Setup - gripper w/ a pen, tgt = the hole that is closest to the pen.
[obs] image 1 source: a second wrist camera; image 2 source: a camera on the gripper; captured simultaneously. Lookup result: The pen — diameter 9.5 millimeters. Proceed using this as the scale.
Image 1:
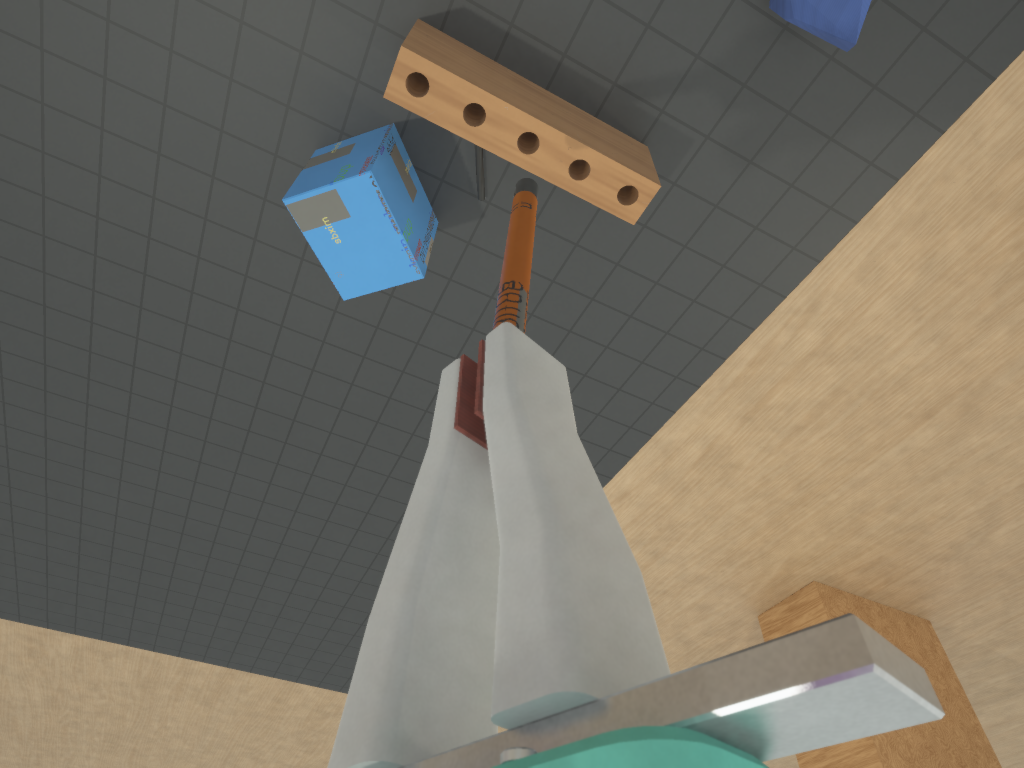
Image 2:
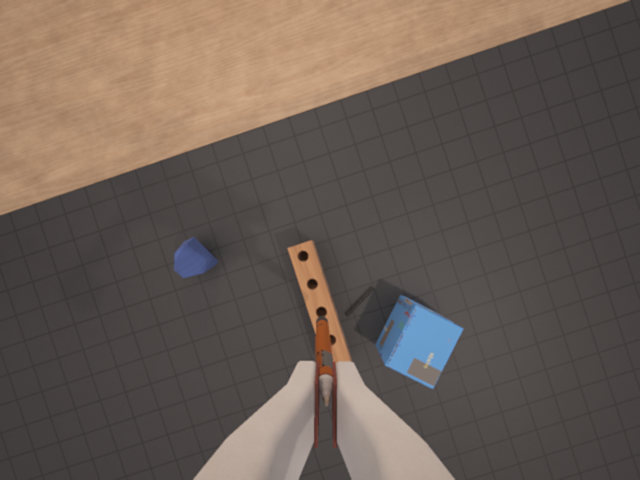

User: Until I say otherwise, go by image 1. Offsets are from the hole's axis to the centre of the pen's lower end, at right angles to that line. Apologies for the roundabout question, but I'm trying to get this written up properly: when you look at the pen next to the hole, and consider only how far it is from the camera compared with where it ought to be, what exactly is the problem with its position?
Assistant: It's too far from the camera
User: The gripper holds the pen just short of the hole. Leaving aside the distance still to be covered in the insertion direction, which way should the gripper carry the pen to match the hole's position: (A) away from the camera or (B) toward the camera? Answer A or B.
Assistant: B
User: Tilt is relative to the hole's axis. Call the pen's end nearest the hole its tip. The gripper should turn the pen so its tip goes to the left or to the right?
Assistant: So the tip goes to the left.
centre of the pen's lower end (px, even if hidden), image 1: (526, 188)
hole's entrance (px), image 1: (528, 143)
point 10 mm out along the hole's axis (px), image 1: (528, 151)
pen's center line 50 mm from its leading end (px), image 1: (518, 250)
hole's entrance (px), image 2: (321, 312)
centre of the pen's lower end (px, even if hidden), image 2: (322, 321)
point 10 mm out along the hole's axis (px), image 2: (321, 314)
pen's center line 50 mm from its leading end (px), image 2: (323, 342)
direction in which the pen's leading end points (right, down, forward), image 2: [-0.01, -0.04, 1.00]
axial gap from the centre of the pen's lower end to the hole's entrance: 4.3 cm
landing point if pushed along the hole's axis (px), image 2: (322, 310)
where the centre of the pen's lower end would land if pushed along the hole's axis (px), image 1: (528, 146)
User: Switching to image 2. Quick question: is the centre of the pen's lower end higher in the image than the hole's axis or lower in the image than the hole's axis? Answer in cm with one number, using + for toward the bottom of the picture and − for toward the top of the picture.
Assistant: -0.1
